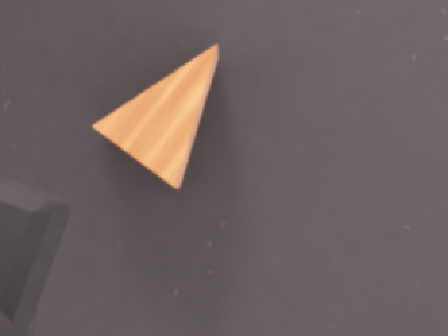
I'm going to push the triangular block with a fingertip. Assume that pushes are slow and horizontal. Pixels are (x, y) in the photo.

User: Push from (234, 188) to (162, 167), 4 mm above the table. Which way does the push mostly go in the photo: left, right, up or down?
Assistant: left

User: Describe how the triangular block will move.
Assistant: It slides, and turns clockwise by about 25° (seen from above).
